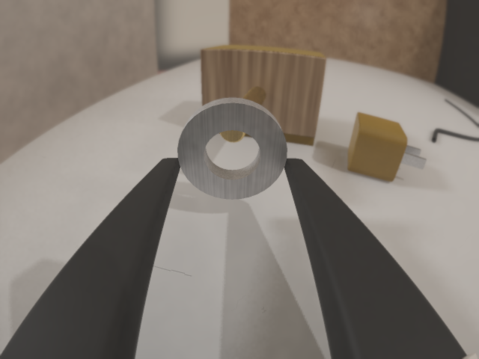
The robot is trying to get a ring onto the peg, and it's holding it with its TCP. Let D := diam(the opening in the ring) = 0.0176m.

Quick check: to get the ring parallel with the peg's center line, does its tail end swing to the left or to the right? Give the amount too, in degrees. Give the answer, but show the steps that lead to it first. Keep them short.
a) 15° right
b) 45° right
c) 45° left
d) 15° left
Leading end at [232, 147]
10 mm back along its center line: [232, 163]
If it were straight, that would be at [223, 162]
The difference has a component of 8.6 px to the right
At about 3.27 px/mm, that's 8.6 / 3.27 = 2.6 mm
Its tail end leans asin(2.6 / 10) = 15° that way, so its leading end points to the left
Answer: d
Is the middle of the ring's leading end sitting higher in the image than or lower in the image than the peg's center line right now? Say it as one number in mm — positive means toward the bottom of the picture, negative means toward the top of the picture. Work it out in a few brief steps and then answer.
Leading end at [232, 147], peg at [231, 131]
Gap along the axis ≈ 11.7 mm
Pushed straight on, it lands at [240, 133]
Its miss has a component of 1.8 px toward the bottom of the picture
Scale that way ≈ 2.45 px/mm
Offset = 1.8 / 2.45 = 0.7 mm
Answer: +0.7
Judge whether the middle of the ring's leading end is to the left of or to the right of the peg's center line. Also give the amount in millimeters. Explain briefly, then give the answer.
Leading end at [232, 147], peg at [231, 131]
Gap along the axis ≈ 11.7 mm
Pushed straight on, it lands at [240, 133]
Its miss has a component of 9.4 px to the right
Scale that way ≈ 2.61 px/mm
Offset = 9.4 / 2.61 = 3.6 mm
Answer: right, 3.6 mm
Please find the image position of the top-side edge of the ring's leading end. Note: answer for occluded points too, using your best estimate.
[231, 97]
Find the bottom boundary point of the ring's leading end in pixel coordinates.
[233, 189]
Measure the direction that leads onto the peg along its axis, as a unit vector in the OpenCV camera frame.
[0.24, -0.55, 0.80]
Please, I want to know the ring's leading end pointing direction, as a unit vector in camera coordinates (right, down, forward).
[-0.02, -0.57, 0.82]
